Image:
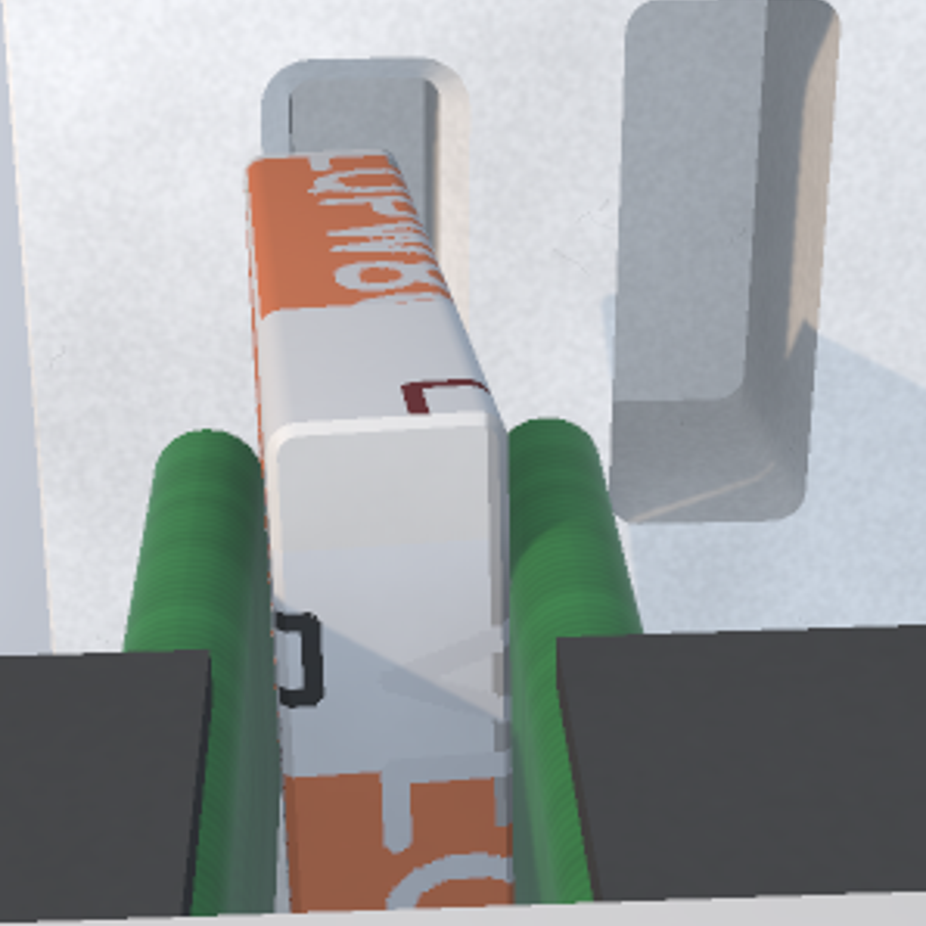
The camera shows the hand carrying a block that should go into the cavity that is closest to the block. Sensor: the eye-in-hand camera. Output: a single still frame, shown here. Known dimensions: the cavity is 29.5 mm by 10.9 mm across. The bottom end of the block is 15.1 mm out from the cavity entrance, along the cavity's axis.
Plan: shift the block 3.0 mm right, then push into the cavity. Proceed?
No. Swing the block's rear end 3 degrees left and 4 degrees away from the camera, pivoting on its leading end. Then make that move, and push it straight in.
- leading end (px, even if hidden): (329, 360)
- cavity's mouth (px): (367, 280)
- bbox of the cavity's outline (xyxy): [288, 84, 442, 463]
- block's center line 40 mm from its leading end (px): (379, 630)
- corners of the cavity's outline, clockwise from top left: (288, 87), (442, 84), (441, 460), (297, 463)
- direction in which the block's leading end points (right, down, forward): [-0.08, -0.28, 0.96]
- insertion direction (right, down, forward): [-0.04, -0.36, 0.93]
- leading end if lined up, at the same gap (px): (374, 361)
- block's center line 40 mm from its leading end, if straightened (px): (341, 689)
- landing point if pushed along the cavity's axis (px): (326, 279)
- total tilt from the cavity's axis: 5 degrees
